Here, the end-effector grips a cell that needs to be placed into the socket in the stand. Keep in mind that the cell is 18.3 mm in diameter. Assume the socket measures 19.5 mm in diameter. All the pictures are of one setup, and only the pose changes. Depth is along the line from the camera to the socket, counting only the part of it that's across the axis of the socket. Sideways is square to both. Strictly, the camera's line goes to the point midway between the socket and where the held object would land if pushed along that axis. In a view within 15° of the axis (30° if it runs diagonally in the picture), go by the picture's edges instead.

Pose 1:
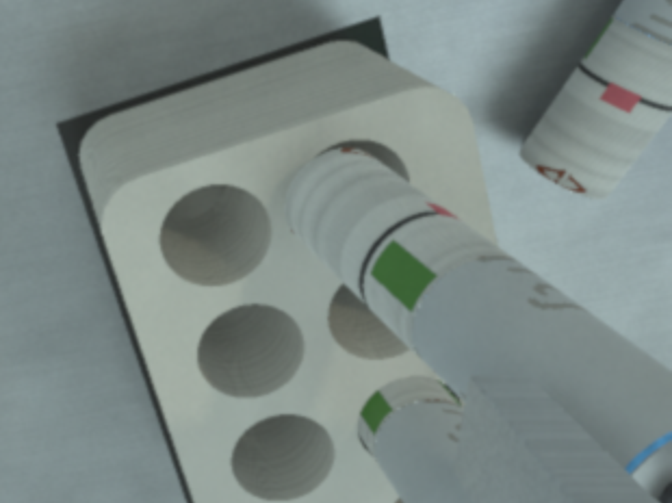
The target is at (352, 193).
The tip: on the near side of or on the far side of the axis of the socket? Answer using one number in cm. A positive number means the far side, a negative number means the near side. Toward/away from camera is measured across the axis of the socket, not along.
-0.31

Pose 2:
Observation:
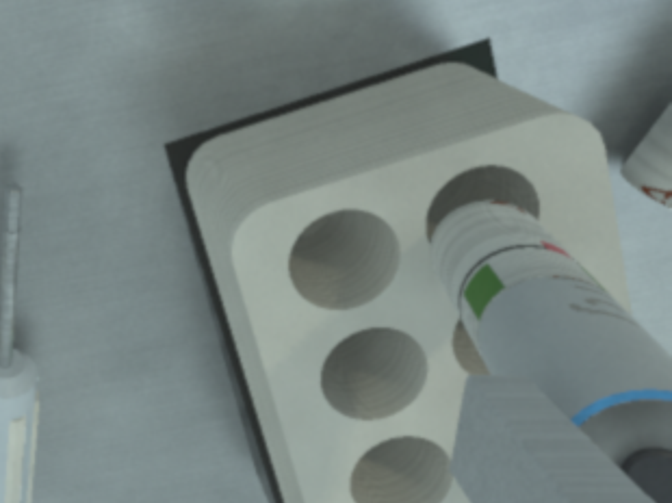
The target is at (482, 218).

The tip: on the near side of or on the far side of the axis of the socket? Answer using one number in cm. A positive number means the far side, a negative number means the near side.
0.34

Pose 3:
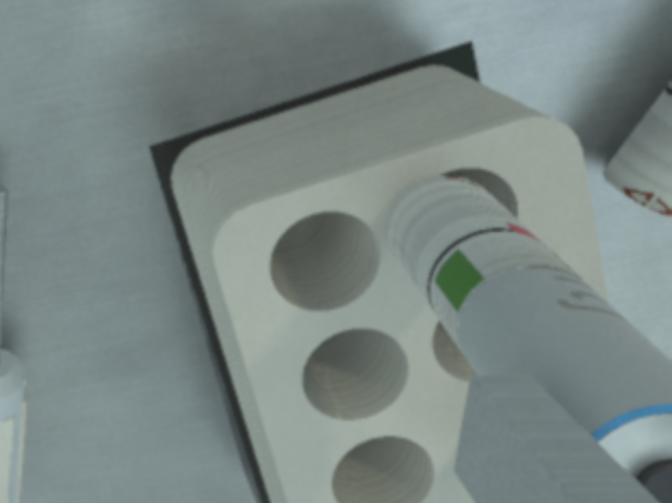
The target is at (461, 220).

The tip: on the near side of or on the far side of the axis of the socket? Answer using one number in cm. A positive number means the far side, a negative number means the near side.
-0.37

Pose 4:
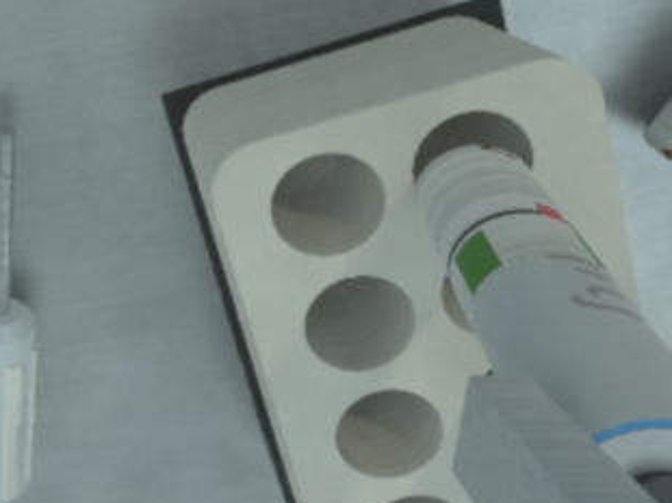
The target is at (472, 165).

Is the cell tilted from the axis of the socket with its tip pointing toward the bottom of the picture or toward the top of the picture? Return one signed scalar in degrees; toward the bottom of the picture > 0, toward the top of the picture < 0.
-10

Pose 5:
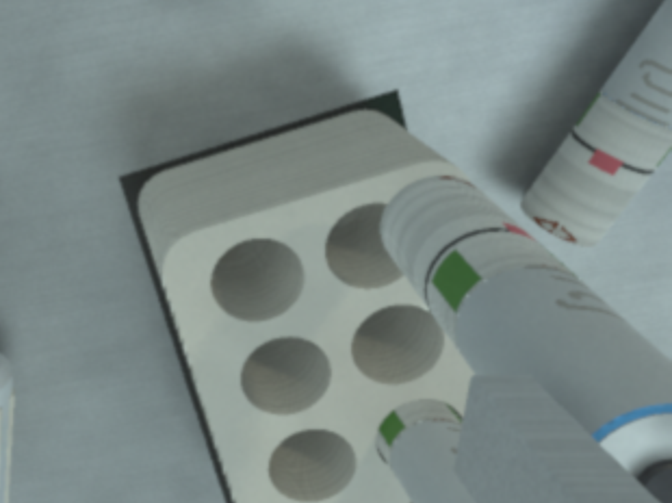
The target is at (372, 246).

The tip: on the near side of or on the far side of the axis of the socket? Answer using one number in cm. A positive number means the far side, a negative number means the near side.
-1.31
